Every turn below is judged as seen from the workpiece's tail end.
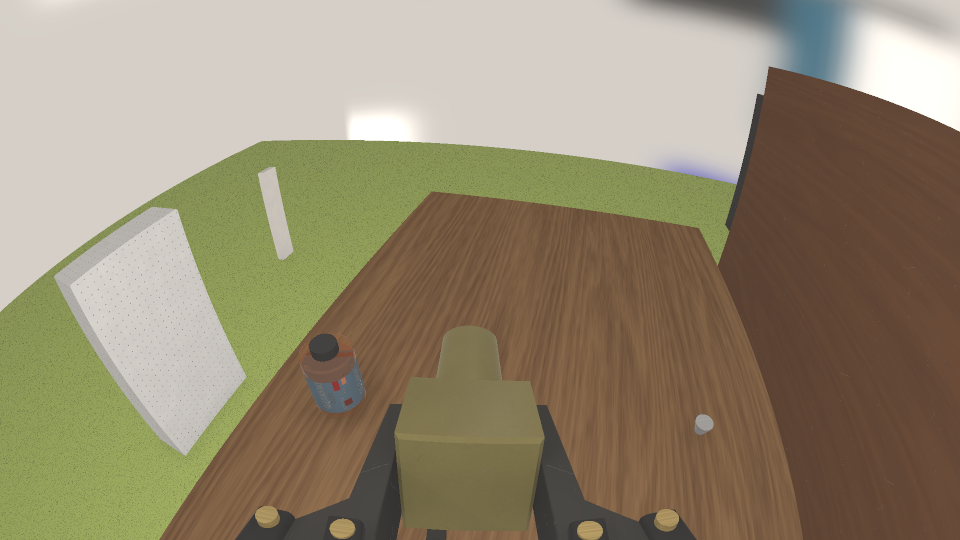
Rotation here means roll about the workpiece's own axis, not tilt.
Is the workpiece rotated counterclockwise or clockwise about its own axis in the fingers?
Clockwise
